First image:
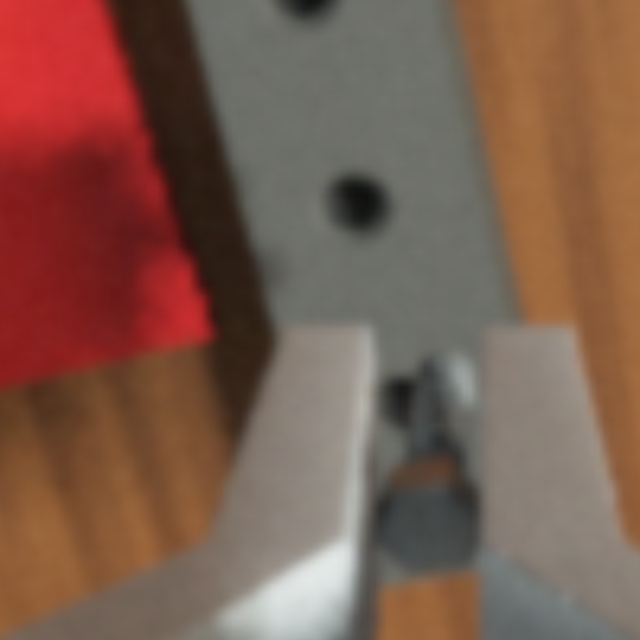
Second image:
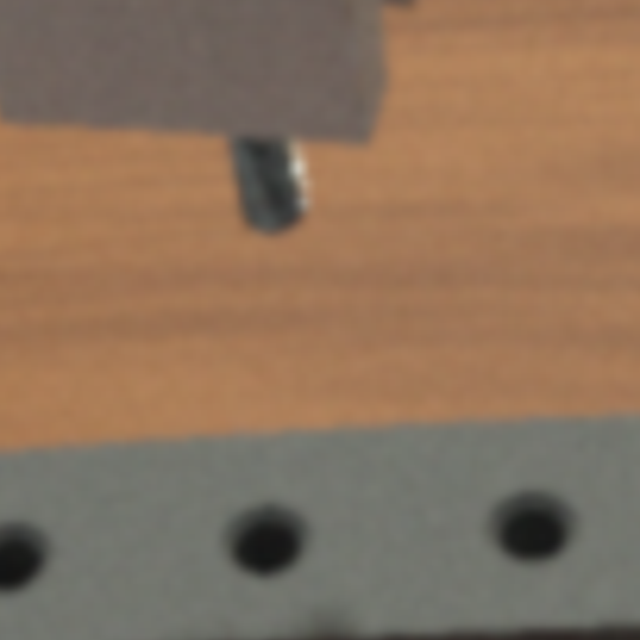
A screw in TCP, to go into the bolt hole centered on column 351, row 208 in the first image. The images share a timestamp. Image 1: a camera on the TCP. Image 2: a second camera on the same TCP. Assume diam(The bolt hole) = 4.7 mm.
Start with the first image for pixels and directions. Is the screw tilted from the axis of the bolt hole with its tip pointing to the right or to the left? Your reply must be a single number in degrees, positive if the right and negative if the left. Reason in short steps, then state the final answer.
Tip at (444, 376)
10 mm back along its center line: (437, 450)
If it were straight, that would be at (441, 450)
The difference has a component of 4.4 px to the left
At about 15.8 px/mm, that's 4.4 / 15.8 = 0.3 mm
Its tail end leans asin(0.3 / 10) = 2° that way, so its tip points to the right
=> 2
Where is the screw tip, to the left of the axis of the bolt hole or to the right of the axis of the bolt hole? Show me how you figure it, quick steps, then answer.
Tip at (444, 376), bolt hole at (351, 208)
Gap along the axis ≈ 23.8 mm
Pushed straight in, it lands at (451, 230)
Its miss has a component of 101.6 px to the right
Scale that way ≈ 13.02 px/mm
Offset = 101.6 / 13.02 = 7.8 mm
=> Right
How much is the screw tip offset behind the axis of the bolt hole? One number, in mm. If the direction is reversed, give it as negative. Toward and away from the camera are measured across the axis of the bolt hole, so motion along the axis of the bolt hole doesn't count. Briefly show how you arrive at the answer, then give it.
The first image: tip at (444, 376), bolt hole at (351, 208)
The second image: tip at (274, 213), bolt hole at (265, 541)
Let g be the gap along the axis, d the offset away from the first image's camera, and s the offset to the right in the first image
s ≈ 7.8 mm
In the first image it looks 10.2 mm out along the axis: 0.41 g + 0.91 d - 0.05 s = 10.2
In the second image it looks 19.6 mm out along the axis: 0.61 g - 0.38 d + 0.69 s = 19.6
Solving: g = 23.9 mm, d = 0.9 mm
=> 0.9
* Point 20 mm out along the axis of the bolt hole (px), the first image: (334, 326)
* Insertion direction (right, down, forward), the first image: [0.00, -0.42, 0.91]
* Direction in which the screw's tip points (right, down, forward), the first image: [0.03, -0.42, 0.91]
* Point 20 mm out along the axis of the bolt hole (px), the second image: (223, 344)
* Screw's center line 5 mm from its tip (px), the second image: (264, 156)
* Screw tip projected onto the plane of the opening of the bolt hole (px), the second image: (316, 457)
